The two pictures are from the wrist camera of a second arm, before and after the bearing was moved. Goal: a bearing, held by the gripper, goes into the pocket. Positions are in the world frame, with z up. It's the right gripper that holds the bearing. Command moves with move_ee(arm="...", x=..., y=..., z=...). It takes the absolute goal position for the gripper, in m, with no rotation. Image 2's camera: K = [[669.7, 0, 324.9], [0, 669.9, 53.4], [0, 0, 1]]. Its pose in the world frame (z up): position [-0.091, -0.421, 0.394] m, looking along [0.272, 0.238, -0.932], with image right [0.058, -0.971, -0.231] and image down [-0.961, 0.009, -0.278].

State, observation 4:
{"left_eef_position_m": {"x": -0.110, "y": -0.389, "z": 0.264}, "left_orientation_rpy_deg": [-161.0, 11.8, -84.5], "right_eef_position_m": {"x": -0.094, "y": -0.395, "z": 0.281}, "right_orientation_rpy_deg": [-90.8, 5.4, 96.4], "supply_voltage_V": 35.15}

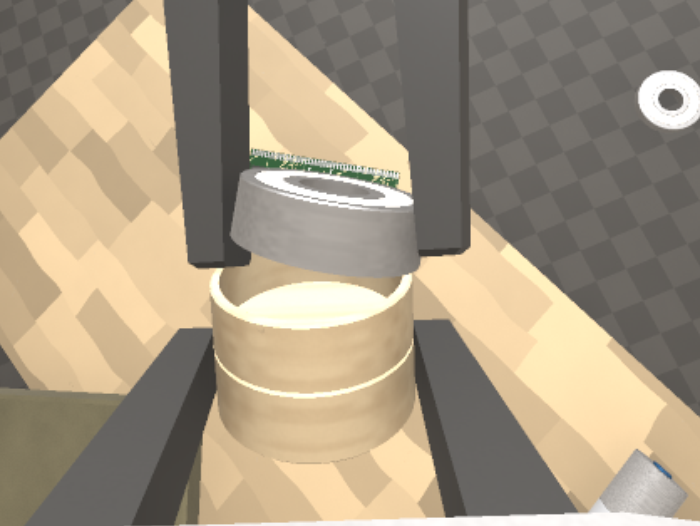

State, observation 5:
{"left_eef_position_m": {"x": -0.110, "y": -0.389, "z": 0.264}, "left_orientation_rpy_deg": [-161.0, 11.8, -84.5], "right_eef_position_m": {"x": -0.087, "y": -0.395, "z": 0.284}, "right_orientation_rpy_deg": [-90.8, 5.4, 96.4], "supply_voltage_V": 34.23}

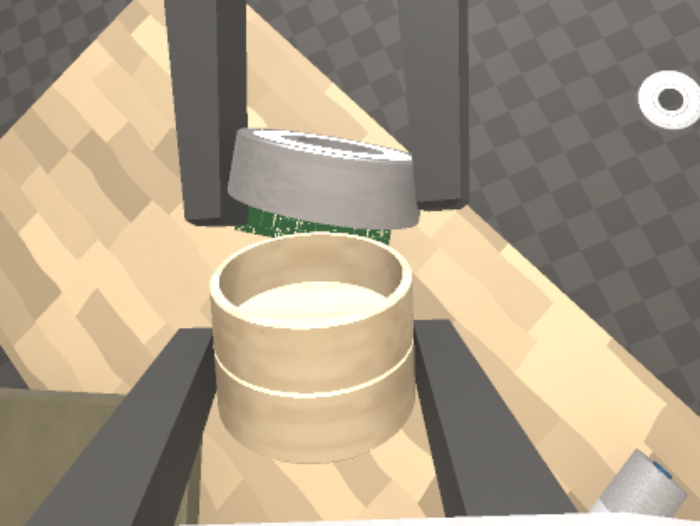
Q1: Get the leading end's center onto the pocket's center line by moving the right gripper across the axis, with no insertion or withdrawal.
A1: move_ee(arm="right", x=-0.085, y=-0.391, z=0.280)
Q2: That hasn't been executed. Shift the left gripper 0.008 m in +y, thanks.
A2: move_ee(arm="left", x=-0.110, y=-0.381, z=0.264)
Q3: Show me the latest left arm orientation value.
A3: [-161.0, 11.8, -84.5]
